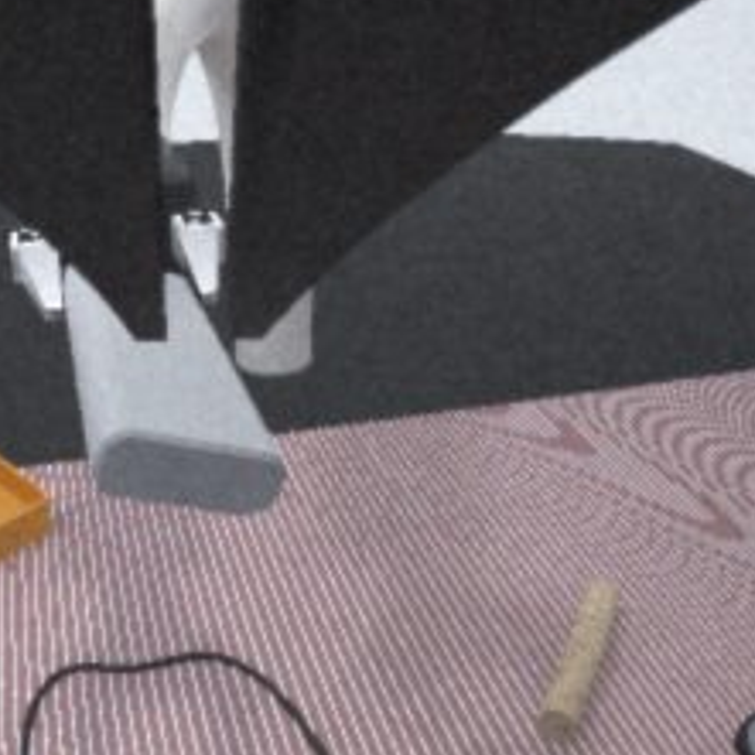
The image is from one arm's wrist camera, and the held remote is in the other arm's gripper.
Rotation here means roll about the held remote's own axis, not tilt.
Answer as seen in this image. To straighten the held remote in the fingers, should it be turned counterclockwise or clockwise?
Counterclockwise
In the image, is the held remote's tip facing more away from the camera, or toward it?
Toward
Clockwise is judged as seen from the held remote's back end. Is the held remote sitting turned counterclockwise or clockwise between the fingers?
Counterclockwise
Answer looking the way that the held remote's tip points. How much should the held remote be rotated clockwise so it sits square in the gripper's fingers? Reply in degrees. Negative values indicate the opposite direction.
20
